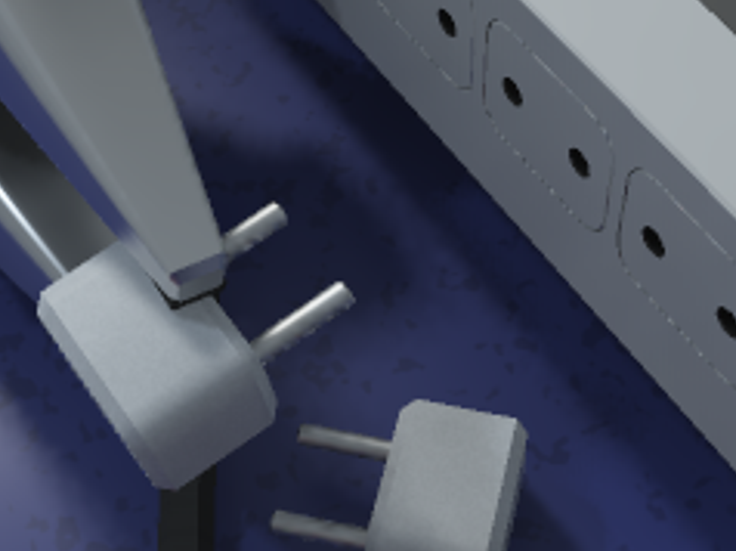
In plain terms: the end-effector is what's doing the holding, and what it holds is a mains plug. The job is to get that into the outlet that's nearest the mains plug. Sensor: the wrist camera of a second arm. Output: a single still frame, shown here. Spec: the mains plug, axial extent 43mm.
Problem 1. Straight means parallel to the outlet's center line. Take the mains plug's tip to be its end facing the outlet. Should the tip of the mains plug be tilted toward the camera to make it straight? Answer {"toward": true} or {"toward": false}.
{"toward": false}
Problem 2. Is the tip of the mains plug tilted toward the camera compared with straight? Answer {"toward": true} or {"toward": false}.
{"toward": true}
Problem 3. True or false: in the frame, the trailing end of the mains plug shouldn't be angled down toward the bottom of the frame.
True
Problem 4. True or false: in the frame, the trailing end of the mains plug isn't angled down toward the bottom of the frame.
False
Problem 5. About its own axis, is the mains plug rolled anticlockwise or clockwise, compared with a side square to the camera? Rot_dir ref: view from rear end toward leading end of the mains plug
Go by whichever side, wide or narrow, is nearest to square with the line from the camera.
anticlockwise
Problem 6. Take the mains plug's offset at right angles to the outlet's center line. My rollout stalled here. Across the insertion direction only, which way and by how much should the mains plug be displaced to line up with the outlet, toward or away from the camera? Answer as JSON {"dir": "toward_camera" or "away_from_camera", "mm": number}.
{"dir": "toward_camera", "mm": 2.7}
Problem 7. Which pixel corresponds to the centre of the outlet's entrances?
(545, 126)
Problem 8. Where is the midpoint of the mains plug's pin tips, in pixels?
(314, 250)
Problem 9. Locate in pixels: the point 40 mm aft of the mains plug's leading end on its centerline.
(109, 390)
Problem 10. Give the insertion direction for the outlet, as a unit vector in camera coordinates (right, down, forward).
[0.81, -0.46, 0.38]
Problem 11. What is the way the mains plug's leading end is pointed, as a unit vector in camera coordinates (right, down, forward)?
[0.79, -0.55, 0.27]
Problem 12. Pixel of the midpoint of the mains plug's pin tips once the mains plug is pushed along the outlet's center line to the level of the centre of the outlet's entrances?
(539, 129)
